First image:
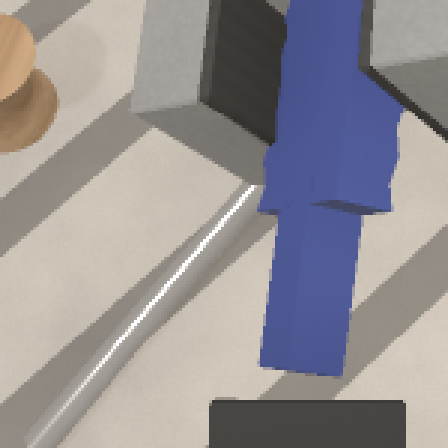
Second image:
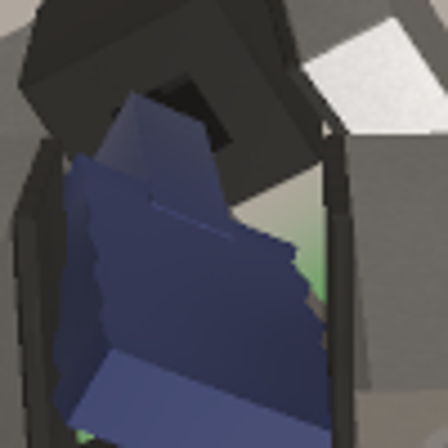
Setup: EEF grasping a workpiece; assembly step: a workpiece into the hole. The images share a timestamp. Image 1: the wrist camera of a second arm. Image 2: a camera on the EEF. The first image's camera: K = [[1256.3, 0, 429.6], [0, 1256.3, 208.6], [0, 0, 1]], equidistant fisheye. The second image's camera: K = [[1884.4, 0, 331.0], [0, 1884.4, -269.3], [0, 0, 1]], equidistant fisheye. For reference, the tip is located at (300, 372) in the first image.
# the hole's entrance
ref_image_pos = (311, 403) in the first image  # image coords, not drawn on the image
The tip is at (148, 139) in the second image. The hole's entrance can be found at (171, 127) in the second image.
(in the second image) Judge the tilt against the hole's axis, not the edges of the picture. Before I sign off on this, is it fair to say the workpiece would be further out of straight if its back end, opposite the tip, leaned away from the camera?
No
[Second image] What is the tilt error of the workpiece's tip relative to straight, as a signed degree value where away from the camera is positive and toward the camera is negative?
+2°
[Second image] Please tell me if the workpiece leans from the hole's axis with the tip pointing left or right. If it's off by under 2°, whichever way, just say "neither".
left
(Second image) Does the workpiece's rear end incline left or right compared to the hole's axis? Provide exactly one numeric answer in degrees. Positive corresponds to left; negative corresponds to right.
-7
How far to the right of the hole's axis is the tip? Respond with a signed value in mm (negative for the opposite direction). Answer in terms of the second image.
-1.8
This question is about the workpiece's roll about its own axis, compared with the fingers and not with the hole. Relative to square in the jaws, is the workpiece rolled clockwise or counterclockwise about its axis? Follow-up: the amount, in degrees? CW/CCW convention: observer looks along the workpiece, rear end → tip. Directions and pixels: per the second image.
clockwise, 30°
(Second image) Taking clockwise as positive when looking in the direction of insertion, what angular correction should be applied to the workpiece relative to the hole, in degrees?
31°
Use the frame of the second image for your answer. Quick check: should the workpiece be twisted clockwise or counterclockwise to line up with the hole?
clockwise
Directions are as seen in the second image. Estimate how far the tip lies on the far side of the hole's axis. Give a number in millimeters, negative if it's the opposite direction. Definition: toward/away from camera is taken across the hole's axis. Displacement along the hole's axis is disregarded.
-0.4
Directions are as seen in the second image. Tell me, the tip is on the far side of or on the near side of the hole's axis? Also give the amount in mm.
near side, 0.4 mm
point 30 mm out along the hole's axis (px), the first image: (313, 112)
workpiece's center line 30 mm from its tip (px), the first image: (338, 85)
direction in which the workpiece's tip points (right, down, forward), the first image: [-0.12, 0.98, -0.16]
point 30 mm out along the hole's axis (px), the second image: (157, 327)
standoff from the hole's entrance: 3.2 mm
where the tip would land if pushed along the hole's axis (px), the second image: (150, 121)
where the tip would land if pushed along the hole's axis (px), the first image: (300, 404)
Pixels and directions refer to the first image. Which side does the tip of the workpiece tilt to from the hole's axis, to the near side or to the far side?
far side
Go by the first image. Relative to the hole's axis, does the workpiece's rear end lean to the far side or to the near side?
near side
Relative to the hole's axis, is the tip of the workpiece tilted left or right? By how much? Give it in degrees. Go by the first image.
left, 7°
